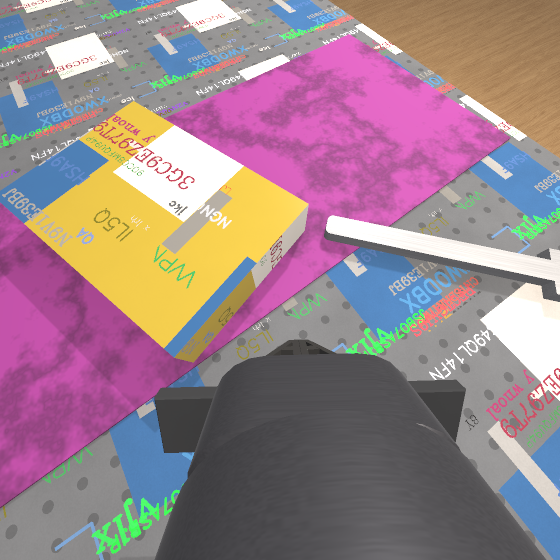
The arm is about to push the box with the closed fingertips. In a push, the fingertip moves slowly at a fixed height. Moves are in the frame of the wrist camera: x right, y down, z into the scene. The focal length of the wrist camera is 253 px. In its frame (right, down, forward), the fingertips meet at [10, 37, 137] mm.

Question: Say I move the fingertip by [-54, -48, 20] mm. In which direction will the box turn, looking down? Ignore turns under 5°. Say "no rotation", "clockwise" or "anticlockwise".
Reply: no rotation

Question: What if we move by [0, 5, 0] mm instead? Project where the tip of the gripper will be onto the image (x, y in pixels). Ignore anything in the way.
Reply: [298, 357]

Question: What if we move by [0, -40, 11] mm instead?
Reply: [297, 274]
